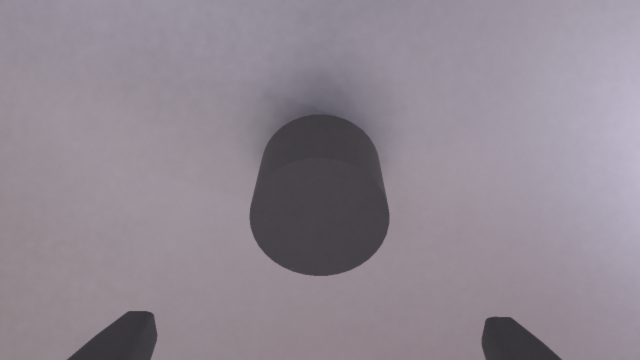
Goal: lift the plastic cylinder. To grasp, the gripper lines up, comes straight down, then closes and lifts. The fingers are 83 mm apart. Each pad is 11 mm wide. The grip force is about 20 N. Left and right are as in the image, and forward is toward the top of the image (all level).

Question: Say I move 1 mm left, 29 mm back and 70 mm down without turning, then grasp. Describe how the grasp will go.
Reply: A finger catches its edge, and pushes it aside.

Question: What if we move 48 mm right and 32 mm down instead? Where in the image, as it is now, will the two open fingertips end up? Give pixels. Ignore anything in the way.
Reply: [341, 250] and [613, 255]

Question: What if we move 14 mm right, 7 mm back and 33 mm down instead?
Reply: [232, 265] and [496, 269]

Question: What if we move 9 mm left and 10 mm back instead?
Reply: [126, 353] and [442, 359]
